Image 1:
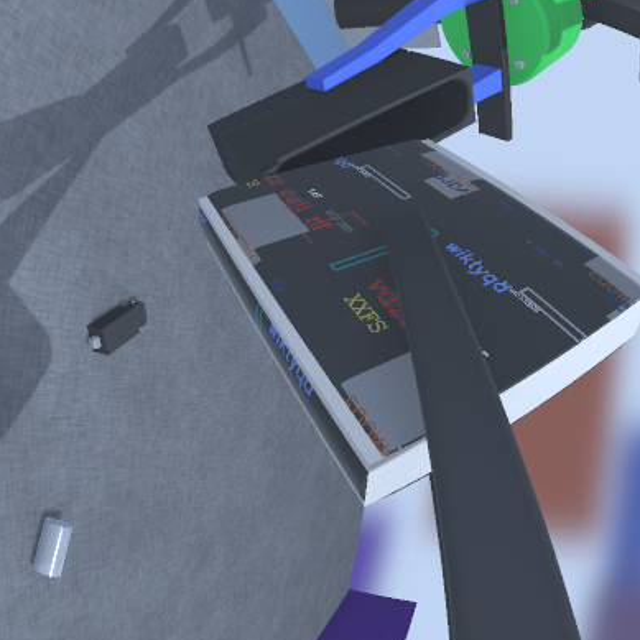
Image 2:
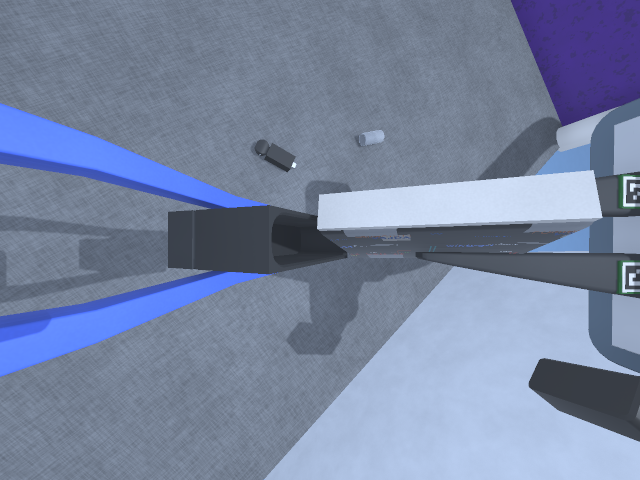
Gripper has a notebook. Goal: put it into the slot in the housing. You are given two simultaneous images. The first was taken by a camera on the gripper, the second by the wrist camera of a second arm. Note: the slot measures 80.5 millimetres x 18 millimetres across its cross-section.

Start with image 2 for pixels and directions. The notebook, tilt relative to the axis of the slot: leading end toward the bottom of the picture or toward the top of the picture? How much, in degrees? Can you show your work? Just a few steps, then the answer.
Leading end at [342, 233]
50 mm back along its center line: [439, 231]
If it were straight, that would be at [440, 233]
The difference has a component of 2.1 px toward the top of the picture
At about 2.03 px/mm, that's 2.1 / 2.03 = 1.0 mm
Its tail end leans asin(1.0 / 50) = 1° that way, so its leading end points toward the bottom of the picture
So: Down, 1 deg
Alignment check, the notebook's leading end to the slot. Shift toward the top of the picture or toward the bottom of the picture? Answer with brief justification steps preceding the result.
Leading end at [342, 233], slot at [321, 240]
Gap along the axis ≈ 2.3 mm
Pushed straight in, it lands at [338, 233]
Its miss has a component of 6.0 px toward the top of the picture
Scale that way ≈ 1.9 px/mm
Offset = 6.0 / 1.9 = 3.2 mm
So: Down
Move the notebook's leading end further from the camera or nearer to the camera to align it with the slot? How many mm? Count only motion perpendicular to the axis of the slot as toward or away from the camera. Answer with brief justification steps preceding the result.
Image 2: leading end at [342, 233], slot at [321, 240]
Image 1: leading end at [324, 186], slot at [383, 140]
Let g be the gap along the axis, d the offset away from image 2's camera, and s the offset downward in image 2
s ≈ -3.1 mm
In image 2 it looks 12.3 mm out along the axis: 0.92 g + 0.39 d + 0.01 s = 12.3
In image 1 it looks -9.9 mm out along the axis: 0.67 g - 0.51 d - 0.54 s = -9.9
Solving: g = 2.4 mm, d = 25.9 mm
So: Nearer, 25.9 mm
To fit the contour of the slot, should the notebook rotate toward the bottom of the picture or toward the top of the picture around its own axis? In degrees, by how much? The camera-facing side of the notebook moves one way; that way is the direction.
Down, 12 deg
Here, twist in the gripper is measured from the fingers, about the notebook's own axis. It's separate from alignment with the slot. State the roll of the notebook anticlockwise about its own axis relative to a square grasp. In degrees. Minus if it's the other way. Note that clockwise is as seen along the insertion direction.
-12
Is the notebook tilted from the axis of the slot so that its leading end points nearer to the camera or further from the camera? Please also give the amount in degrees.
Nearer, 3 deg
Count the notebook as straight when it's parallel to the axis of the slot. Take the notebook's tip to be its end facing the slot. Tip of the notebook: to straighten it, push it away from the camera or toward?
Away
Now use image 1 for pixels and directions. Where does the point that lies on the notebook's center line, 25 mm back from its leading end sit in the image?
[367, 225]
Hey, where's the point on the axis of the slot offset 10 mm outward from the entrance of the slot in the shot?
[403, 150]
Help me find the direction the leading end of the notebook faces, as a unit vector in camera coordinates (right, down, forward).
[-0.41, -0.51, 0.75]
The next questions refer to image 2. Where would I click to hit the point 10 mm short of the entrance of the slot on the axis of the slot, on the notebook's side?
[340, 240]
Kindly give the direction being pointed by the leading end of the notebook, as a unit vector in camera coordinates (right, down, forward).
[-0.94, 0.02, 0.35]
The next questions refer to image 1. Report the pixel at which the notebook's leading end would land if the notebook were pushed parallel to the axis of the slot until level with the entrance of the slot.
[320, 184]
